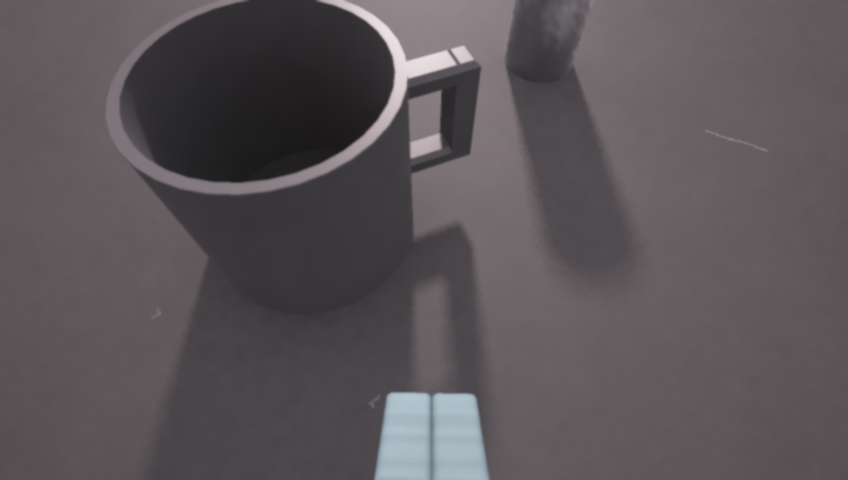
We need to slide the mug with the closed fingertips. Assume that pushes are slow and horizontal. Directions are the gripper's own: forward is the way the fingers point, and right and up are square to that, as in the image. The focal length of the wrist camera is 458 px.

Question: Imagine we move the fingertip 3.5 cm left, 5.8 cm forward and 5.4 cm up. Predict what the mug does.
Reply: It slides along with almost no turn.

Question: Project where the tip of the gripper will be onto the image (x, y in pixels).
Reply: (320, 159)

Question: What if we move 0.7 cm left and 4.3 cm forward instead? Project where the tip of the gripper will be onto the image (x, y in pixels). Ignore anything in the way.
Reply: (406, 344)

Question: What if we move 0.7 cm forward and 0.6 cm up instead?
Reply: (431, 398)

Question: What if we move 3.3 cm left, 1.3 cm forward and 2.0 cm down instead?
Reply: (301, 472)

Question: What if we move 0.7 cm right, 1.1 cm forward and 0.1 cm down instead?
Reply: (459, 416)

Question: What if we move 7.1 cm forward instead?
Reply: (430, 307)

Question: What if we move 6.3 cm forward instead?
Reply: (430, 316)
